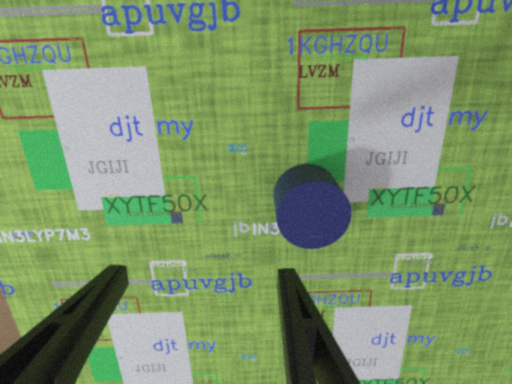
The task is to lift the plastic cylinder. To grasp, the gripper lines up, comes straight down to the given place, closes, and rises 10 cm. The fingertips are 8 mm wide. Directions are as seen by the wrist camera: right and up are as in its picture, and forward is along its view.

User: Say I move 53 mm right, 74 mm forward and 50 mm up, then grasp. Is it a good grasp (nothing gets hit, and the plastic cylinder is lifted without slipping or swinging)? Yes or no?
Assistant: No

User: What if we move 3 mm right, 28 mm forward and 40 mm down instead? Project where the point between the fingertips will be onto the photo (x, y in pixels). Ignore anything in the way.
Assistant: (221, 350)

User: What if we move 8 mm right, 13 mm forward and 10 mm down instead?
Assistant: (229, 292)

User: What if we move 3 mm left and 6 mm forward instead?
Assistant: (197, 271)

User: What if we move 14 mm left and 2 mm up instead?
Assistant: (163, 269)
